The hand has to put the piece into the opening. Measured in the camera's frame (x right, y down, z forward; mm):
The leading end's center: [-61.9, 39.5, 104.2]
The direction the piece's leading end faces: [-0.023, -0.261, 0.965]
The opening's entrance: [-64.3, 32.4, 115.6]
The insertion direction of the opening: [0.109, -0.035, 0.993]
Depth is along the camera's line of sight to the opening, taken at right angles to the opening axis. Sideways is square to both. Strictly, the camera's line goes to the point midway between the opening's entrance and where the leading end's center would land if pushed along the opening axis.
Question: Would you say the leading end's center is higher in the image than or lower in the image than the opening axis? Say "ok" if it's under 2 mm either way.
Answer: lower

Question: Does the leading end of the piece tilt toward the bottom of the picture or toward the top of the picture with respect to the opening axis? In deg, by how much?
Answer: 15° up

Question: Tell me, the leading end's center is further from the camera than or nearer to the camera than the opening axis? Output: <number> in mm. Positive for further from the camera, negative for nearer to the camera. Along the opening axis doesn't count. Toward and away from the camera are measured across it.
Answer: -0.1
